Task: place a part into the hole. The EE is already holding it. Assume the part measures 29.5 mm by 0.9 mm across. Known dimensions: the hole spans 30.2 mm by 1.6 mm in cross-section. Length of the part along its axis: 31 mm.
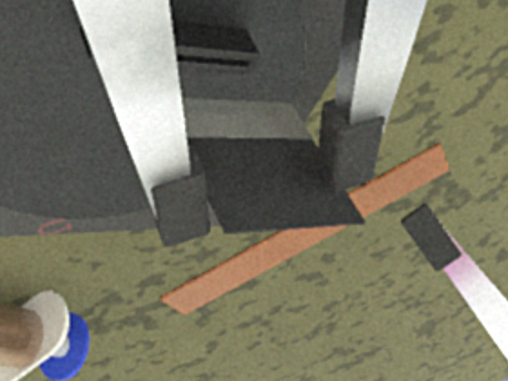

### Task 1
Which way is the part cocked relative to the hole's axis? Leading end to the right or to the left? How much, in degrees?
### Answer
Left, 3 deg
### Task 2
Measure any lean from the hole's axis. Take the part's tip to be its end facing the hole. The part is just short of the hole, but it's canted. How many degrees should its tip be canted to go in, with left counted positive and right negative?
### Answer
-3°
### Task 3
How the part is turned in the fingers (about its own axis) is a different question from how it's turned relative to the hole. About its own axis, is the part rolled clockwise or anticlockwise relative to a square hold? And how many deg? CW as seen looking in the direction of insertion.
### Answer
Clockwise, 27 deg
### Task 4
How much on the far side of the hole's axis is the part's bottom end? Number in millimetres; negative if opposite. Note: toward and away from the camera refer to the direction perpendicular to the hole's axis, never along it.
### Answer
6.2
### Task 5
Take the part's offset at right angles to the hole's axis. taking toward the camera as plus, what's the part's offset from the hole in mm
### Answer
-6.2 mm
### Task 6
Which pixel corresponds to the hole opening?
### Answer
(180, 59)
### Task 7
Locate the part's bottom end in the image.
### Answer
(227, 102)
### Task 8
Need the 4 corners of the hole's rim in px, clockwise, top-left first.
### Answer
(105, 49), (249, 62), (246, 68), (102, 56)
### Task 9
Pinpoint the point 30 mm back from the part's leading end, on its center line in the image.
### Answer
(296, 221)
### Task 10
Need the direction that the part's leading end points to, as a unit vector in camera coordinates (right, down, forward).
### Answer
[-0.41, -0.74, 0.53]
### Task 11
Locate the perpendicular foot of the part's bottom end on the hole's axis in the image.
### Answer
(195, 93)
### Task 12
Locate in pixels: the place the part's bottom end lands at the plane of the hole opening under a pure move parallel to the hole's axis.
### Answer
(212, 69)
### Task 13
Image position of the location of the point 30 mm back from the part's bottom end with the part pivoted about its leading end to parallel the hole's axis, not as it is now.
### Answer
(287, 228)
